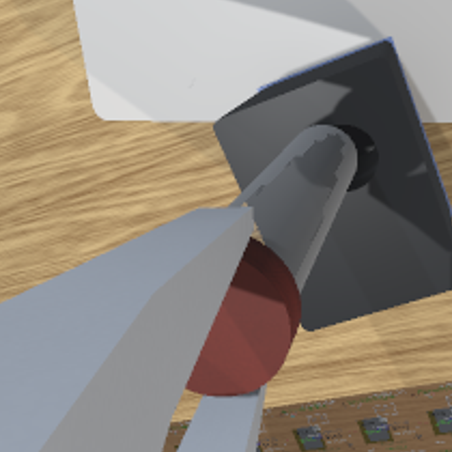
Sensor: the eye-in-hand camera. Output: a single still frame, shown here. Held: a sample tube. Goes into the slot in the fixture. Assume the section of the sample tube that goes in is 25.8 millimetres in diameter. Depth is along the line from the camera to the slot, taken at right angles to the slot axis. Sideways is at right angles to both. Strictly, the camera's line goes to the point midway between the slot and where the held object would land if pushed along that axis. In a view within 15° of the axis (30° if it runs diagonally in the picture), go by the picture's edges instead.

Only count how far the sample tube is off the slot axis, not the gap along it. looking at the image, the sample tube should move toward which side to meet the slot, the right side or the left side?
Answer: the right side
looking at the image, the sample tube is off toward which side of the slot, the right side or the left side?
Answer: the left side
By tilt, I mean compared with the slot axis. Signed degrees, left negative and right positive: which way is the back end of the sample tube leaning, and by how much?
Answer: -3°
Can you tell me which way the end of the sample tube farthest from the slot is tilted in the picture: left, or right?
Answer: Left
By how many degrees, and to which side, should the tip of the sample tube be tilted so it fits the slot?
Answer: 3° to the left
